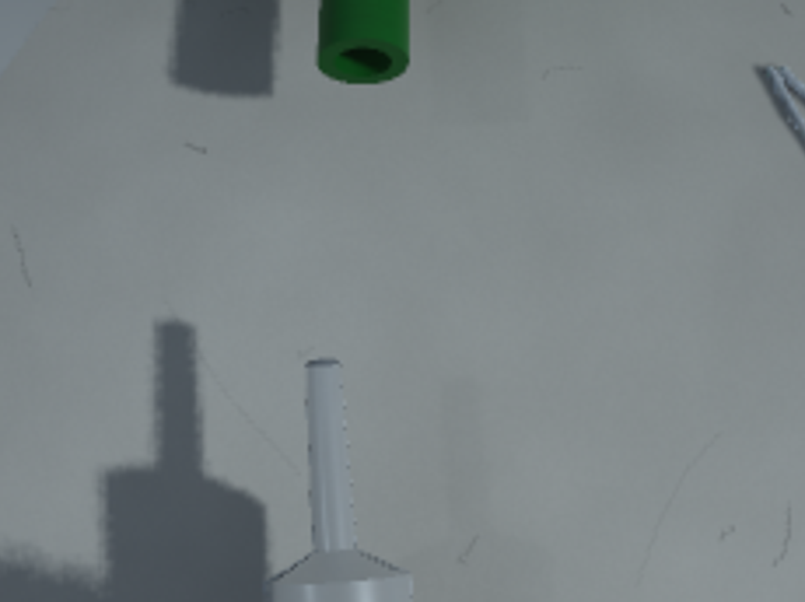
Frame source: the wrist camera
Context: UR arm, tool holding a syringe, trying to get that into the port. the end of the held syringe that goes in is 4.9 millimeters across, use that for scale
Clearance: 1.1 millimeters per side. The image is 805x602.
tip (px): (322, 362)
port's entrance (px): (362, 62)
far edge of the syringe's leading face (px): (323, 366)
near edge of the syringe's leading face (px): (322, 359)
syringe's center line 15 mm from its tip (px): (331, 498)
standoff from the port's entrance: 38.4 mm
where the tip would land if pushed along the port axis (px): (329, 61)
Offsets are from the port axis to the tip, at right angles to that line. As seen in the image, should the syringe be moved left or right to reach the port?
Right
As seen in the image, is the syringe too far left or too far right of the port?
Too far left
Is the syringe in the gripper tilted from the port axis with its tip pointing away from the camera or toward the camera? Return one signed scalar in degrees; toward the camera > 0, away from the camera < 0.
-1
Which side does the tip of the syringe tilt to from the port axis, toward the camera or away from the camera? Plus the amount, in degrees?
away, 1°
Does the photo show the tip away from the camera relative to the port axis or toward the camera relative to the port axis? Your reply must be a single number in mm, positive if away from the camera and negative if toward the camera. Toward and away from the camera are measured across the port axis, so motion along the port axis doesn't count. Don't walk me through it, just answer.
-0.1
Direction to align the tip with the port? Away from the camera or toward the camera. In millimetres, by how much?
away, 0.1 mm
